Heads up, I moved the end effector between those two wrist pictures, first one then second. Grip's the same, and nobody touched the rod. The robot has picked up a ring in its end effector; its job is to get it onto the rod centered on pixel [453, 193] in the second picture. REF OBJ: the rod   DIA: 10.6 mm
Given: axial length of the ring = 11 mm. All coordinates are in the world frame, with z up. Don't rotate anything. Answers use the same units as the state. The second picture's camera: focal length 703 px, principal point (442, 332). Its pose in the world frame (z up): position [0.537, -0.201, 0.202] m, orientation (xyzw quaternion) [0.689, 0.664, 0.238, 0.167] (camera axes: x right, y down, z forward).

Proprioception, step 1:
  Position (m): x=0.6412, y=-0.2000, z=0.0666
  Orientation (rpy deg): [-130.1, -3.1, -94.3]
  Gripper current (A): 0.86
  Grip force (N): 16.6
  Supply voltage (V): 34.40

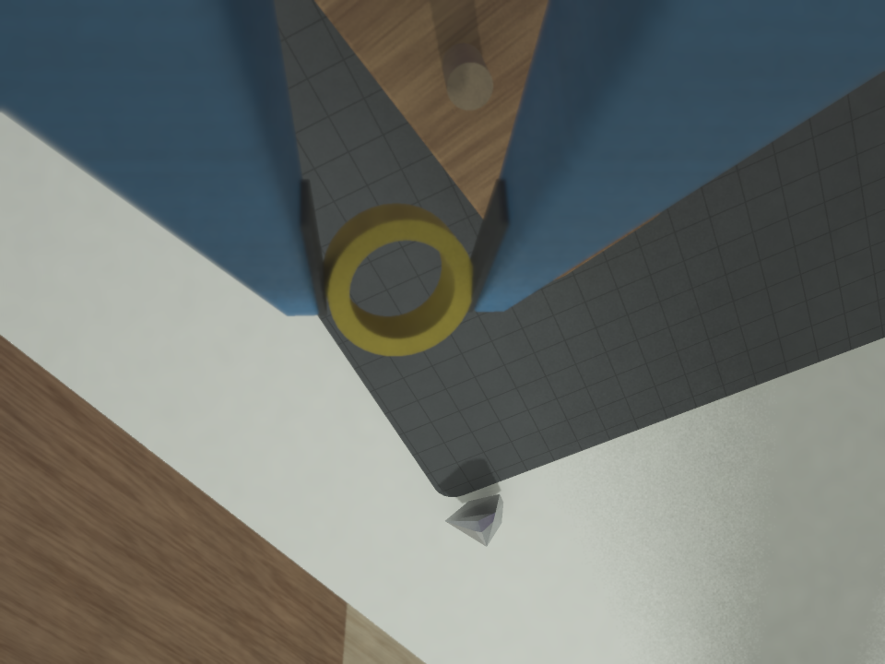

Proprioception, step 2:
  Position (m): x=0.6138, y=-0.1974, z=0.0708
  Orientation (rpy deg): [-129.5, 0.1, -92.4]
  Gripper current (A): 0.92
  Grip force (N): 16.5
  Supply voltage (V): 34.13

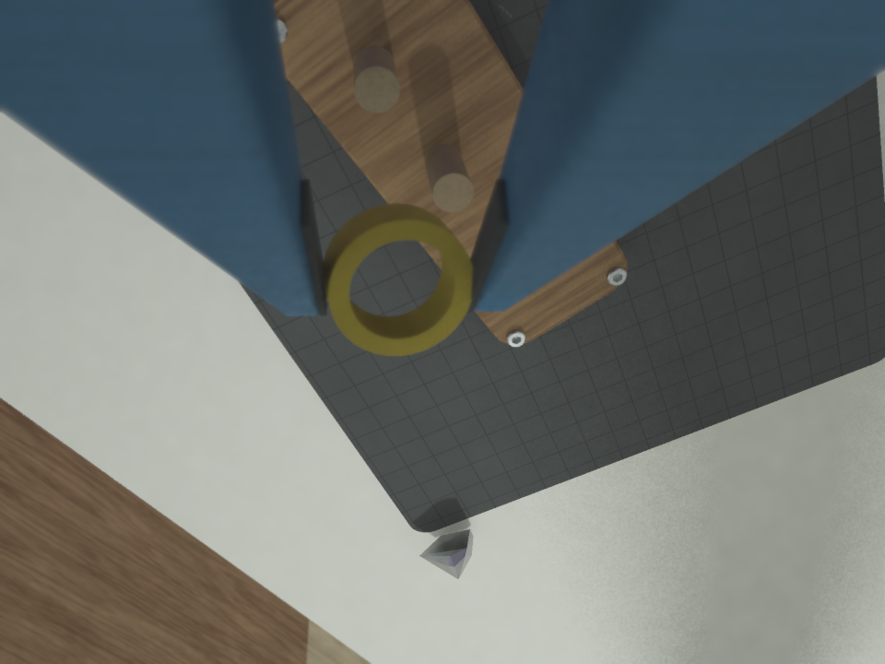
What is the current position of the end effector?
x=0.6138, y=-0.1974, z=0.0708

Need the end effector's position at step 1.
x=0.6412, y=-0.2000, z=0.0666

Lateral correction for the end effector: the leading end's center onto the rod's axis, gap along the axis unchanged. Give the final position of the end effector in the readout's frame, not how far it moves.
x=0.6123, y=-0.1801, z=0.0708
